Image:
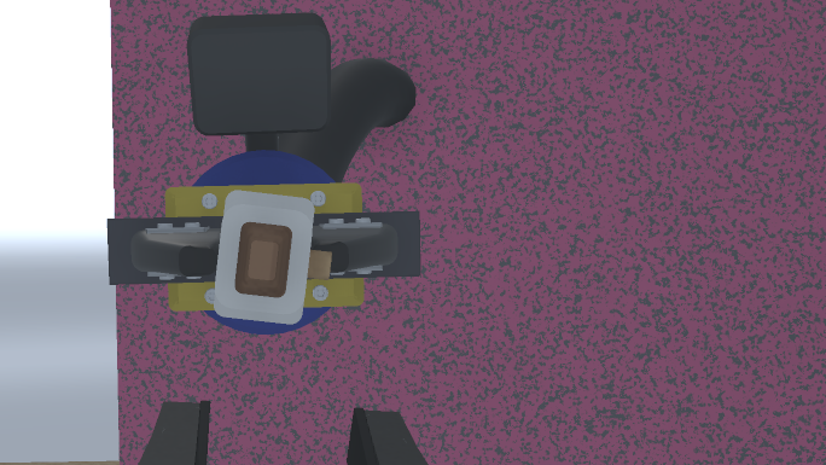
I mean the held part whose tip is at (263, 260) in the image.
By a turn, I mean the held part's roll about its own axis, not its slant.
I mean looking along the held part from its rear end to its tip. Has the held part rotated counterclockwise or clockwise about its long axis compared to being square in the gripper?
Counterclockwise

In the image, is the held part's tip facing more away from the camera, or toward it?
Toward

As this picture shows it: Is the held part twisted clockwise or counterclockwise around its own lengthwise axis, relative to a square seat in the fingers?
Clockwise

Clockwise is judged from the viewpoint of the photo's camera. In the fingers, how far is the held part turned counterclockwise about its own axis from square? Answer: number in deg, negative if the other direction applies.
-8

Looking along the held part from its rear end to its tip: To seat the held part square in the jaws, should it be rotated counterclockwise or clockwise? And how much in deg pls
8 degrees clockwise
